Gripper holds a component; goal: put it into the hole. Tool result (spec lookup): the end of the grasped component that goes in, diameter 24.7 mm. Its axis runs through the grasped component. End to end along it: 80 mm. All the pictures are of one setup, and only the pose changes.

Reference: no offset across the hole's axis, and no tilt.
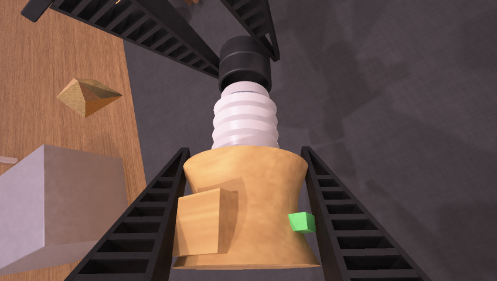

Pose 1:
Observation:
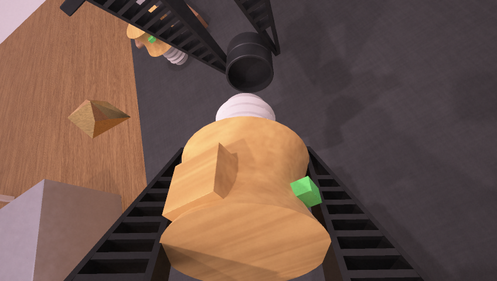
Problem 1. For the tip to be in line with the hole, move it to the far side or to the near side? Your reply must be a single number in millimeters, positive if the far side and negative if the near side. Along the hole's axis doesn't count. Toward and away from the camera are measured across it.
-6
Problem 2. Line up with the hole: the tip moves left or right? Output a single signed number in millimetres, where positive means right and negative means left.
3
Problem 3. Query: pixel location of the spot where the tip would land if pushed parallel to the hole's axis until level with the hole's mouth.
[245, 83]
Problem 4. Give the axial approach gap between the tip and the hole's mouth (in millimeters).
23 mm

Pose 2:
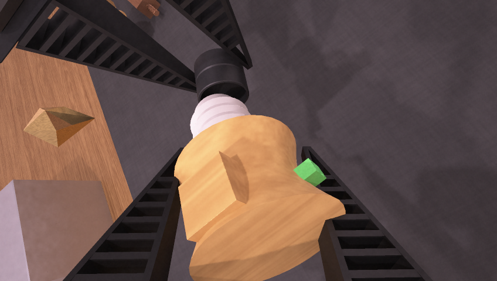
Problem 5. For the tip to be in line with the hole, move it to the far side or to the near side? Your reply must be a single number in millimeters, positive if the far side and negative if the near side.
-4
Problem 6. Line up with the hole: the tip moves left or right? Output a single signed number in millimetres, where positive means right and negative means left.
5
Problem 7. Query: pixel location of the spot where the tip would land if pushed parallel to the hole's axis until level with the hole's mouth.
[215, 103]
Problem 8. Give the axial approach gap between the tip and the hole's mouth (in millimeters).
6 mm

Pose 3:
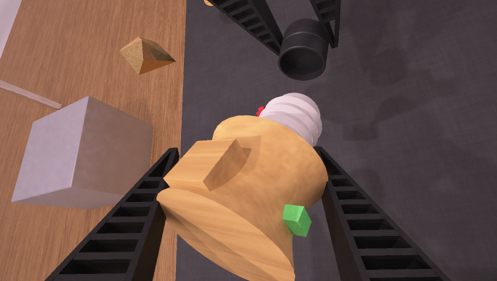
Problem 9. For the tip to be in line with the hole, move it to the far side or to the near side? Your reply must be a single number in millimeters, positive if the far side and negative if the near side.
0
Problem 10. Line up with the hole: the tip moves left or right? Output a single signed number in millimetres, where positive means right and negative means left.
-3
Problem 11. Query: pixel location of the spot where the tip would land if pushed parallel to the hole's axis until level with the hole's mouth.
[306, 66]
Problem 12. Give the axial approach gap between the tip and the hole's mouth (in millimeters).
33 mm

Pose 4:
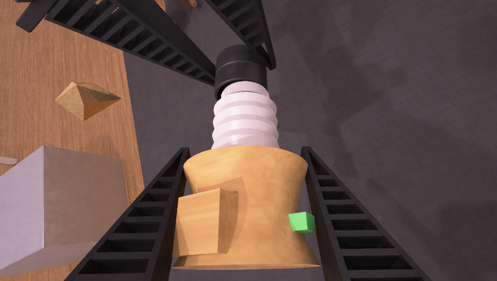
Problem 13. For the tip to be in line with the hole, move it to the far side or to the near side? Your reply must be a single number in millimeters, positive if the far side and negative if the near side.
2
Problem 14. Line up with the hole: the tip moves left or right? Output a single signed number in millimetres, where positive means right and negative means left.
-2
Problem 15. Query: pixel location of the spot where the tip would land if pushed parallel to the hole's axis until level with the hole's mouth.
[245, 94]
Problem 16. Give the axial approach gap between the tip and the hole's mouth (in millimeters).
1 mm

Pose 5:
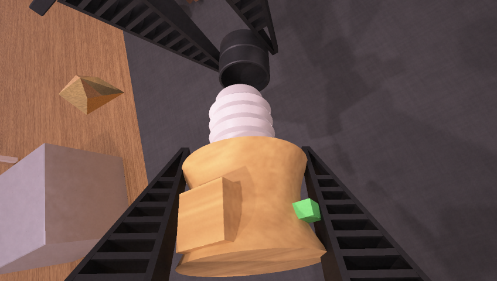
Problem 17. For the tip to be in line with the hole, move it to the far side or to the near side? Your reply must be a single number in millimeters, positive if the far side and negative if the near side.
-1
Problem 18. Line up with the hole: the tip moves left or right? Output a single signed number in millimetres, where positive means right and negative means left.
3
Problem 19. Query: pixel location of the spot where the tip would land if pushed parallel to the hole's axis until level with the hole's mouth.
[239, 81]
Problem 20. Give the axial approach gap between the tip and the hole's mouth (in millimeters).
13 mm

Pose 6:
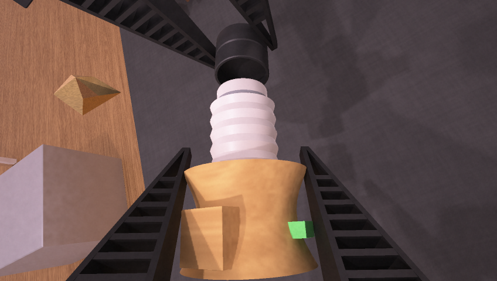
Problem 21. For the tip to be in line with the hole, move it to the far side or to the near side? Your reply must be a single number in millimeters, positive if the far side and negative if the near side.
0
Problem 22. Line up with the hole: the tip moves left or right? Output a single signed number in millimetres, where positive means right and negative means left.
0
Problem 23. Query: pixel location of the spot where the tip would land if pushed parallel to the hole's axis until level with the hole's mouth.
[241, 76]
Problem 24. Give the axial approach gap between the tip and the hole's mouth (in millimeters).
10 mm

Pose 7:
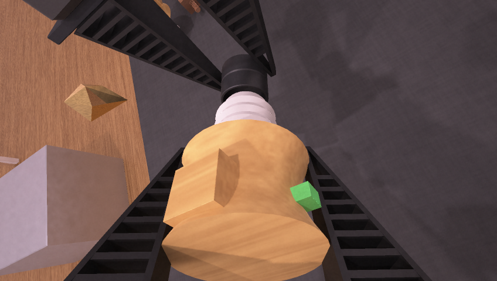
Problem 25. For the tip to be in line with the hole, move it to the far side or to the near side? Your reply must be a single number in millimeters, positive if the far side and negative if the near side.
6
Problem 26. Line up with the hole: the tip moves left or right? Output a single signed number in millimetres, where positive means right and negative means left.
0
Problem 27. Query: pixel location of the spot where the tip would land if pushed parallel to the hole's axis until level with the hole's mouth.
[245, 93]
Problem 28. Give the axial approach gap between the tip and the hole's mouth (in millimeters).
11 mm
